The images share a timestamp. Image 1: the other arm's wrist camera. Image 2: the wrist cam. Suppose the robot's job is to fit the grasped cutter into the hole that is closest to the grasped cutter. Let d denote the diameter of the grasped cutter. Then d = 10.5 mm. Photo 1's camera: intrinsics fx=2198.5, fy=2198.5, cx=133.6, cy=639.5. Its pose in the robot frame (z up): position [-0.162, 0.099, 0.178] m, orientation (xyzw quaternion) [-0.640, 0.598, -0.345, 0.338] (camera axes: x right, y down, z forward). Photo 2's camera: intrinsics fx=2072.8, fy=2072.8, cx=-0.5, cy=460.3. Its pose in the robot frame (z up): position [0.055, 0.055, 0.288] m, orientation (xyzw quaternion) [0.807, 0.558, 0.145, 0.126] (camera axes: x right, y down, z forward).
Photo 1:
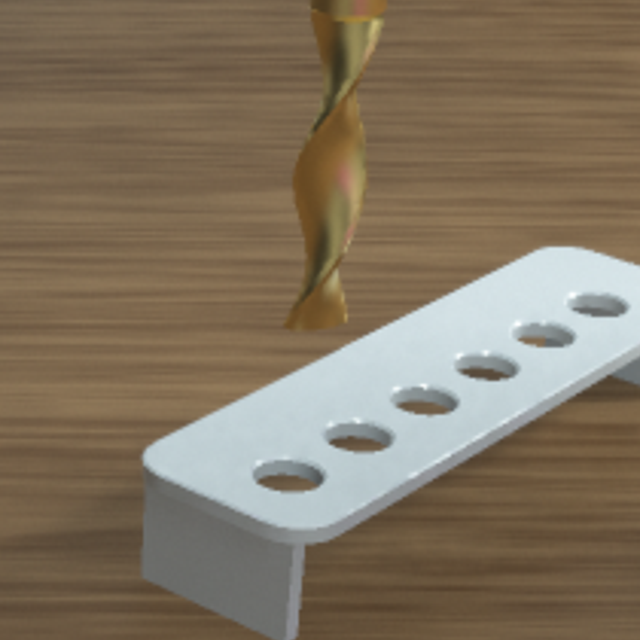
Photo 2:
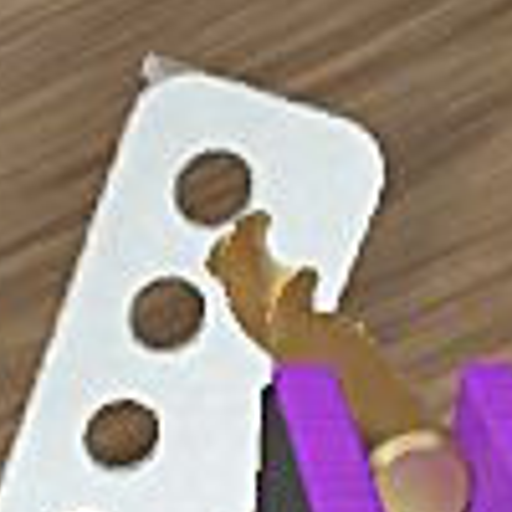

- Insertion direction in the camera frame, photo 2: [-0.09, -0.37, 0.93]
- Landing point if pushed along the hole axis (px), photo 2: [200, 191]

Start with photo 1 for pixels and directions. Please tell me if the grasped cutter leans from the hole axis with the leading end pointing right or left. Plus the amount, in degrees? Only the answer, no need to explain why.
1° left
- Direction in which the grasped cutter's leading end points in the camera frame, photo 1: [-0.05, 0.83, 0.55]
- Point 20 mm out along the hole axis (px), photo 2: [246, 230]
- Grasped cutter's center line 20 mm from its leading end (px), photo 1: [328, 193]

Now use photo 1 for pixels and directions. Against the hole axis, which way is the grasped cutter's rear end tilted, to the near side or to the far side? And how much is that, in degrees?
1° to the near side
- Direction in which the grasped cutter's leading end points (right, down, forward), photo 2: [-0.08, -0.35, 0.93]
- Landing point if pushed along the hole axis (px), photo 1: [302, 476]
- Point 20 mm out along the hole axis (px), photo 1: [298, 354]
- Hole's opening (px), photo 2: [216, 191]
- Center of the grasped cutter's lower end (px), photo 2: [238, 243]
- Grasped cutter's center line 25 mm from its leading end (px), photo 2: [279, 300]
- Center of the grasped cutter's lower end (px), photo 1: [315, 322]
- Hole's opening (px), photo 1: [288, 473]
